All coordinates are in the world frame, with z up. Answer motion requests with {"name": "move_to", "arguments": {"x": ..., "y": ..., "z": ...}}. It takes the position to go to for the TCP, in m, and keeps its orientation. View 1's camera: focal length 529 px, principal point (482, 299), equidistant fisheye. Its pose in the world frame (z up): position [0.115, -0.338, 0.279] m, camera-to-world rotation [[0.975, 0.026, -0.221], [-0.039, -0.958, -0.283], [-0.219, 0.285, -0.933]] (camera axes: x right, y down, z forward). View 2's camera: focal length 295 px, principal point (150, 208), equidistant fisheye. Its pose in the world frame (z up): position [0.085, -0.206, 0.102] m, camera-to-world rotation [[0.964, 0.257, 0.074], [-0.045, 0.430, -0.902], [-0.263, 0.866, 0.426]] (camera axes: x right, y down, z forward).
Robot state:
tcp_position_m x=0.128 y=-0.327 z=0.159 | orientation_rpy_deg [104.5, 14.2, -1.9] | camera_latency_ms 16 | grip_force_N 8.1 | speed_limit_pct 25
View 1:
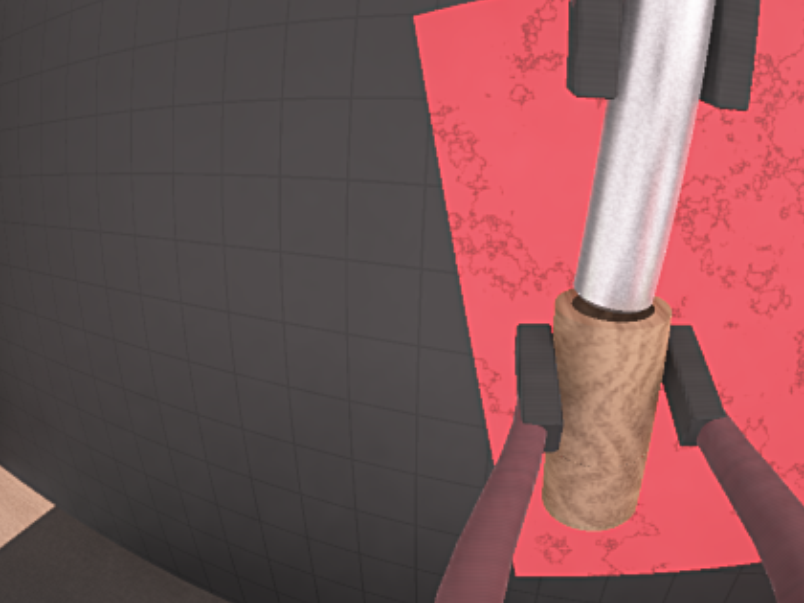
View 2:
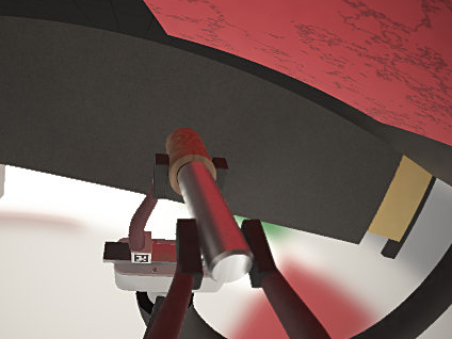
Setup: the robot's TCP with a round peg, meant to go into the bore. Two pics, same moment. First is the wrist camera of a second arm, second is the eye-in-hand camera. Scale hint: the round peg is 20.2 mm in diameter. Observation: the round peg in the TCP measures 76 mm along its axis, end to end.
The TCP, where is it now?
x=0.128 y=-0.327 z=0.159
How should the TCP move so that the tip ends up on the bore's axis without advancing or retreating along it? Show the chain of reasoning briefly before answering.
Now at x=0.128 y=-0.327 z=0.159
Move by x=0.000 y=0.000 z=0.002
x: 0.128 + 0.000 = 0.128
y: -0.327 + 0.000 = -0.327
z: 0.159 + 0.002 = 0.161
Answer: {"name": "move_to", "arguments": {"x": 0.128, "y": -0.327, "z": 0.161}}
